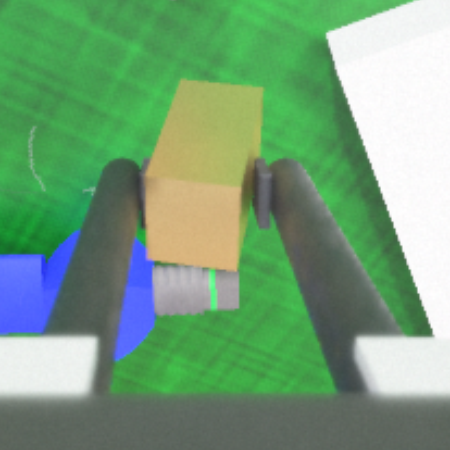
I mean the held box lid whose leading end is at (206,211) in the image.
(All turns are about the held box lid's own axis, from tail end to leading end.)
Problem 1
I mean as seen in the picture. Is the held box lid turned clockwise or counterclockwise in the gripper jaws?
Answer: clockwise
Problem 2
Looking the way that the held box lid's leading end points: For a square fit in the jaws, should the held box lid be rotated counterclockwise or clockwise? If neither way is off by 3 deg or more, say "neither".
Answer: counterclockwise
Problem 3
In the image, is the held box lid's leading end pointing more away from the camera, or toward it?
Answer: away
